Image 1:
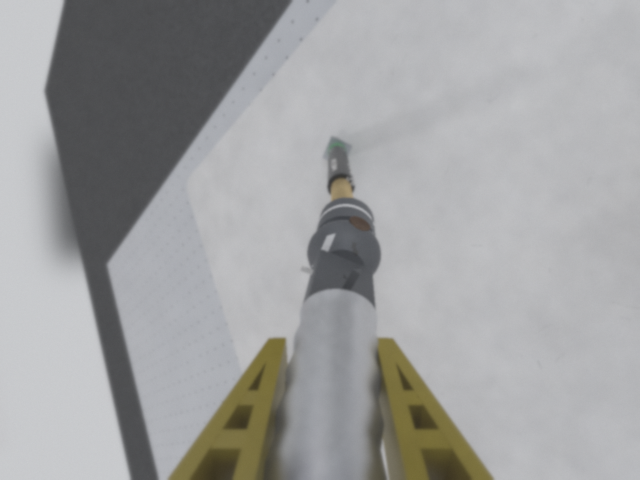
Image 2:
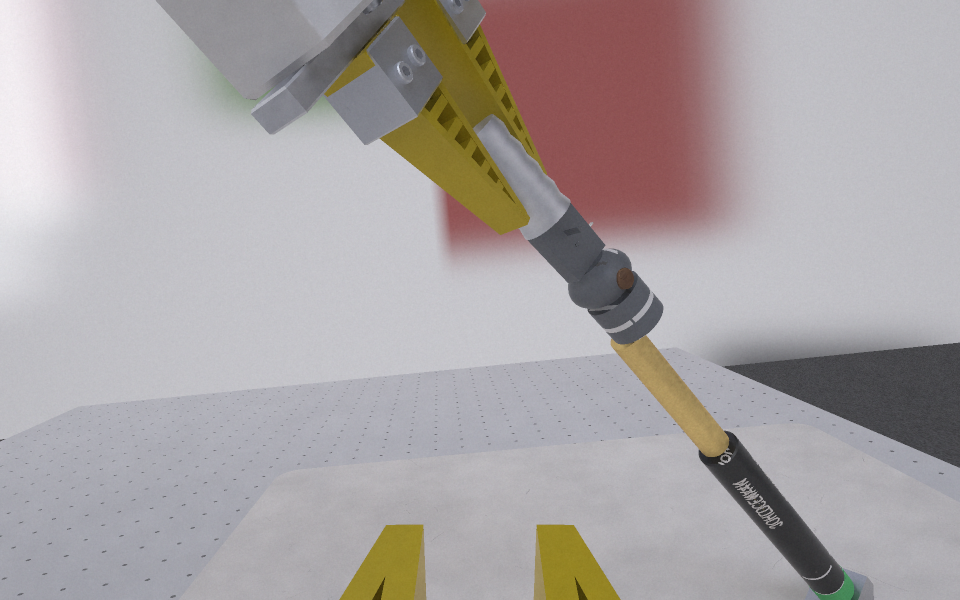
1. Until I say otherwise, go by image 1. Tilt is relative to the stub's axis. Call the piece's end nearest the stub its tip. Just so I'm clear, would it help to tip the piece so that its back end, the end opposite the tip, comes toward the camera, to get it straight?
Yes
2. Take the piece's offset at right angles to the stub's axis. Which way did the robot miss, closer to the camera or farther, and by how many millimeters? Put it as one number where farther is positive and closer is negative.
-6.7 mm
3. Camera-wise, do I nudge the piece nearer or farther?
farther
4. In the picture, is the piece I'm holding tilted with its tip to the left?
No
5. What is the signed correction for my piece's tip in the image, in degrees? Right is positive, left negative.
-6°
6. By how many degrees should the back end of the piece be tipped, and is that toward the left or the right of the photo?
6°, toward the right.
